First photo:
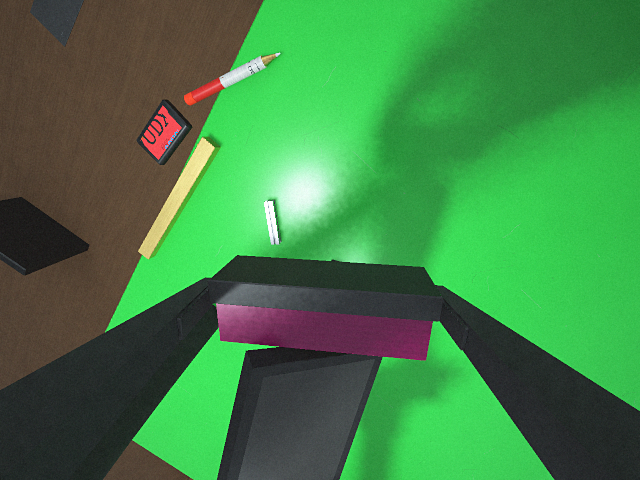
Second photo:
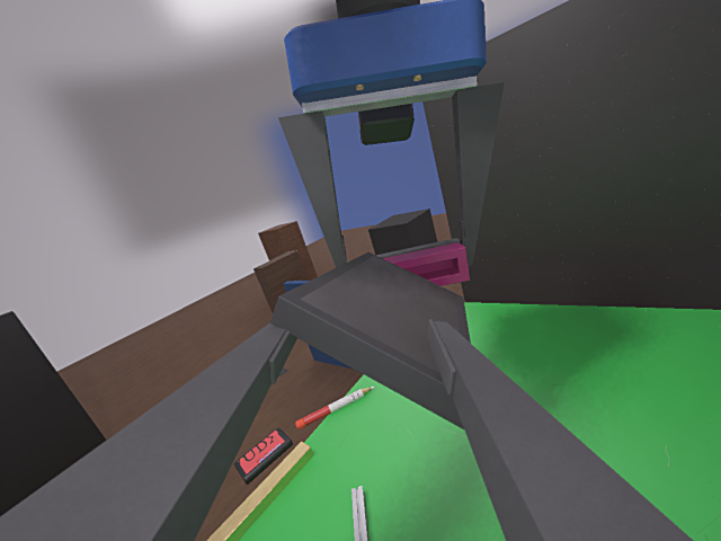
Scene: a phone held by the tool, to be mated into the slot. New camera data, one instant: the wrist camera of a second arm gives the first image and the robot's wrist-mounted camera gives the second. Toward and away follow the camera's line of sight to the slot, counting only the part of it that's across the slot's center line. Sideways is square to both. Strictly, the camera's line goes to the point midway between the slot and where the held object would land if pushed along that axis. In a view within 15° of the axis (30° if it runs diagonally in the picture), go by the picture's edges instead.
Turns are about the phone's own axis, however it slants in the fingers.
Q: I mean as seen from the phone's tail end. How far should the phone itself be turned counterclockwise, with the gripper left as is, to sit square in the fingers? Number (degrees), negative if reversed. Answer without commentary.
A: 21
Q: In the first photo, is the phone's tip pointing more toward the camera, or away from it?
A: toward
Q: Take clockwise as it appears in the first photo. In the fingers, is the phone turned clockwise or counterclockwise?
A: counterclockwise
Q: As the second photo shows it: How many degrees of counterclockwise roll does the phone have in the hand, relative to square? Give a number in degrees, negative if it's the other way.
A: -21
